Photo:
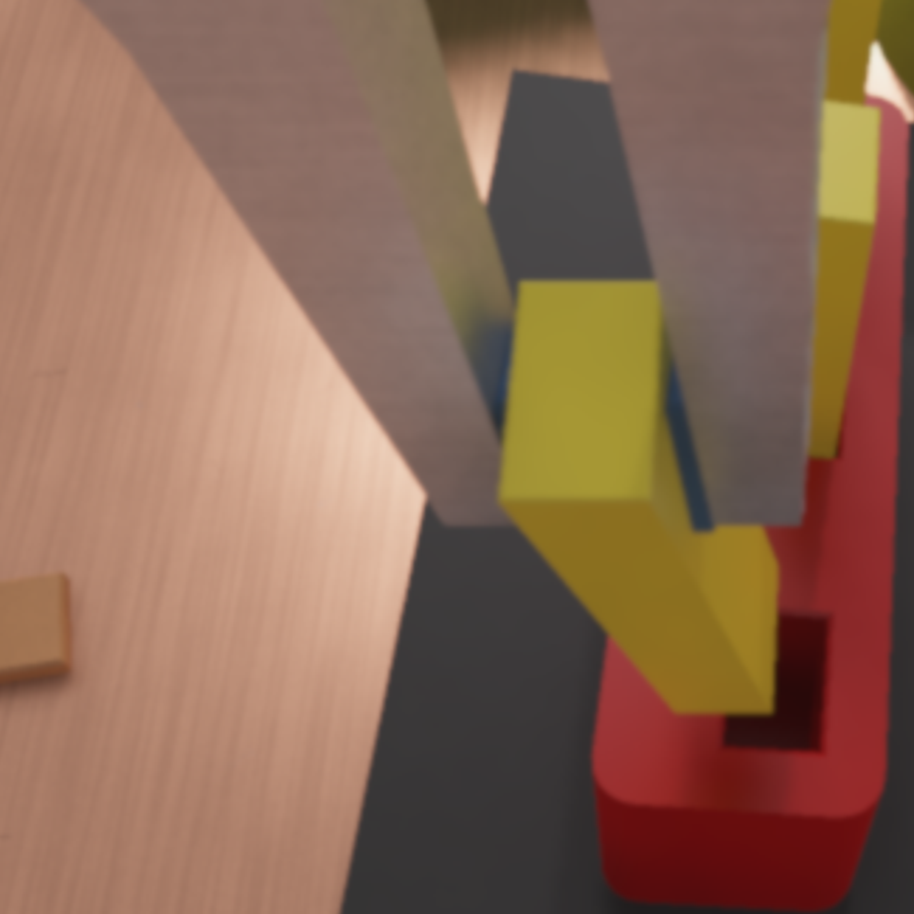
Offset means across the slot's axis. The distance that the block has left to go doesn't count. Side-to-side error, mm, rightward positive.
-5.9 mm
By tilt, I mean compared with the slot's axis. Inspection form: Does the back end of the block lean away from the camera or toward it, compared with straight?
The back end leans 12° toward the camera.
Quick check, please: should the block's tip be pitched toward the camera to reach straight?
Yes
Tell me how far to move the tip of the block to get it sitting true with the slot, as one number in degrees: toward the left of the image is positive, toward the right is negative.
9°
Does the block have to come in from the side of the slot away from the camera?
No
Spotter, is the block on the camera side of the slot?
Yes
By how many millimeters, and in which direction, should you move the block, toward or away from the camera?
1.8 mm away from the camera
